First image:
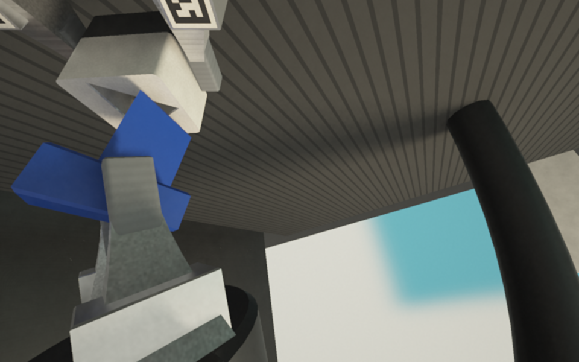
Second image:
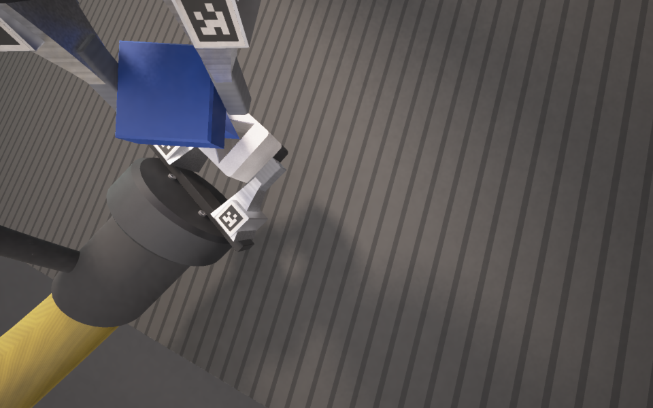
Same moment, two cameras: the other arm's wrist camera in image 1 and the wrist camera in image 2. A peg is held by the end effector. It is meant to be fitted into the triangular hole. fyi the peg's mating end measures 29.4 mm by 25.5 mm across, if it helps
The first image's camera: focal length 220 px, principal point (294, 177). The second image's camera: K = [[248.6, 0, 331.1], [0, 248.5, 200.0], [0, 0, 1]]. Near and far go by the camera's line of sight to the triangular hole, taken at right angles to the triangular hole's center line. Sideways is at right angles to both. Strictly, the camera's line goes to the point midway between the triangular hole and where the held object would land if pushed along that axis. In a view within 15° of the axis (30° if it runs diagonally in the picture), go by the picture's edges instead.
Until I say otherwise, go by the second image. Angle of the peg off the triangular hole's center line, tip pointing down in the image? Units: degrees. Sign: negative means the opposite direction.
-1.7
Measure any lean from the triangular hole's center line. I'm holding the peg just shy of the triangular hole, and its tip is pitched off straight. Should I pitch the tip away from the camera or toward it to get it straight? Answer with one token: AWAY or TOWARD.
TOWARD
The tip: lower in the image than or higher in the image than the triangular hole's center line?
higher
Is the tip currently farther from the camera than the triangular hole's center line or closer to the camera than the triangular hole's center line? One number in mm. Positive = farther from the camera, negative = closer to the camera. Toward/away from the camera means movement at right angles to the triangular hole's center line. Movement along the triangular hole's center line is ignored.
+7.5
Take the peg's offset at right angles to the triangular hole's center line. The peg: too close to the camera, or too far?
Too far
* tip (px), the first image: (154, 115)
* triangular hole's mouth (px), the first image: (138, 110)
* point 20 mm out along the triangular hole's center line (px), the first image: (124, 149)
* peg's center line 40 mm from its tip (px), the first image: (107, 202)
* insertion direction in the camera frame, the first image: [0.00, -0.91, 0.41]
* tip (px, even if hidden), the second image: (216, 123)
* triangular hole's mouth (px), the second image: (226, 134)
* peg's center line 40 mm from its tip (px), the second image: (172, 96)
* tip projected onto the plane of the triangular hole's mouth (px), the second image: (218, 125)
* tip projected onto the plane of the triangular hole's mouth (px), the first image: (156, 110)
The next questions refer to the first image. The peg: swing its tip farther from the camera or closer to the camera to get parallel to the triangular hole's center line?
farther
